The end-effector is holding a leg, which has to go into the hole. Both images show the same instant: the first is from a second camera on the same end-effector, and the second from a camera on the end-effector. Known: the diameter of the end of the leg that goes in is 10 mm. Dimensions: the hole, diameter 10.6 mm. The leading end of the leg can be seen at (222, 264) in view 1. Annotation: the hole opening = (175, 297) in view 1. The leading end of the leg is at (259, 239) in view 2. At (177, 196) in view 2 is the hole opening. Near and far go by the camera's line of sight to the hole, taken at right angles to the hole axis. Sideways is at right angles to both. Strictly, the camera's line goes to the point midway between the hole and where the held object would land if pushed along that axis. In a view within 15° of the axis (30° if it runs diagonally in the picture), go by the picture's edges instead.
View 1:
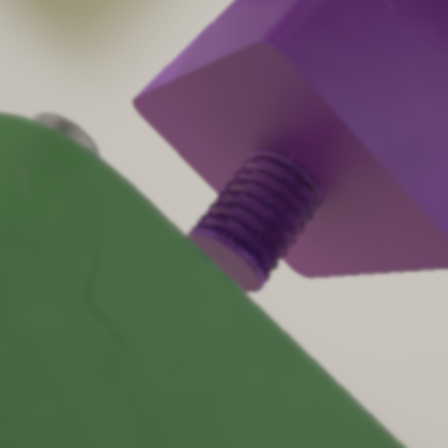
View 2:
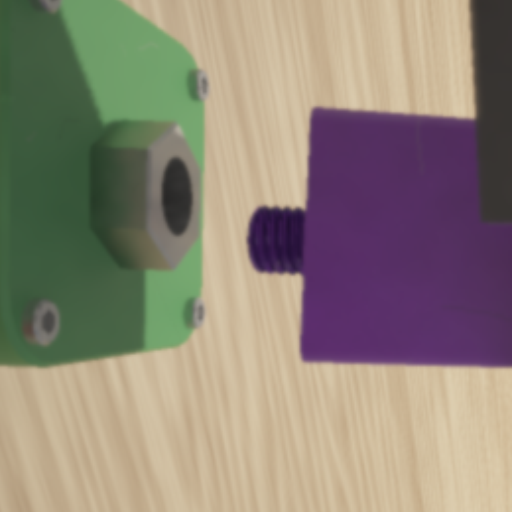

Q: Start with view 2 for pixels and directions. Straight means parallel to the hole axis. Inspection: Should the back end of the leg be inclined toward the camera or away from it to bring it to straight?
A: The back end should be inclined 5° away from the camera.
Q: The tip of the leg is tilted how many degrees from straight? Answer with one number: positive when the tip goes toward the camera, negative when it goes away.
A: -5°
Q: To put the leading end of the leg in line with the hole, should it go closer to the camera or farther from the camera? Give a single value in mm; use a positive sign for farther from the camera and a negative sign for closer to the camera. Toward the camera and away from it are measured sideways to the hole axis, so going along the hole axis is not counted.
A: -7
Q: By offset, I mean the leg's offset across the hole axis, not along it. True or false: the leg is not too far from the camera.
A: False
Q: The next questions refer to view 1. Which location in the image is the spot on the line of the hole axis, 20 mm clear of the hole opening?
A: (284, 141)
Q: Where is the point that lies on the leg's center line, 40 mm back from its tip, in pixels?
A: (406, 20)
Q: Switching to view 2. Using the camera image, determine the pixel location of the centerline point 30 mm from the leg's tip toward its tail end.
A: (468, 249)
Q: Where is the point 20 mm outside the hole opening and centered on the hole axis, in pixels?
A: (328, 202)
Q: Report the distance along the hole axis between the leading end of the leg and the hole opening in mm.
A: 9 mm
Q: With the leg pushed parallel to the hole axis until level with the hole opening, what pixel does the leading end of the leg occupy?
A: (196, 237)
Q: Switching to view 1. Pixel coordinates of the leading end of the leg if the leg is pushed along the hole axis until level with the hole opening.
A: (174, 336)
